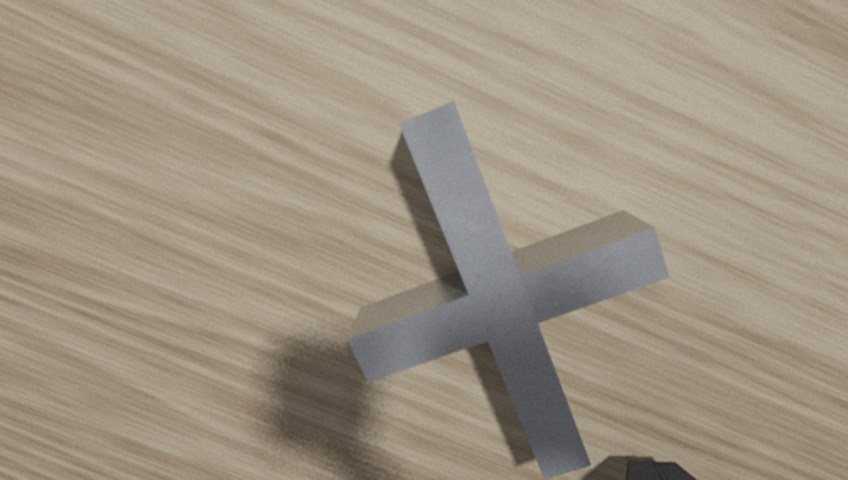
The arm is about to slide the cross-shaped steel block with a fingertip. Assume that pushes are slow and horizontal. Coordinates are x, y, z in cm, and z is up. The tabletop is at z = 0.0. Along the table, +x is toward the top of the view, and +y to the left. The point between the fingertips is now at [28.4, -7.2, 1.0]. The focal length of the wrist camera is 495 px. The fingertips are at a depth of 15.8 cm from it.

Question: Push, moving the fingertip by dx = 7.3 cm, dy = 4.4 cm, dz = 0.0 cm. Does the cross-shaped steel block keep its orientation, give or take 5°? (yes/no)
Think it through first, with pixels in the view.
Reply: The push goes from [649, 472] to [522, 249].
In the view, it goes mostly up.
The center of mass is at [499, 294].
The push's line passes right of the center of mass.
Pushing up, right of the center of mass, turns it counterclockwise.
Answer: no
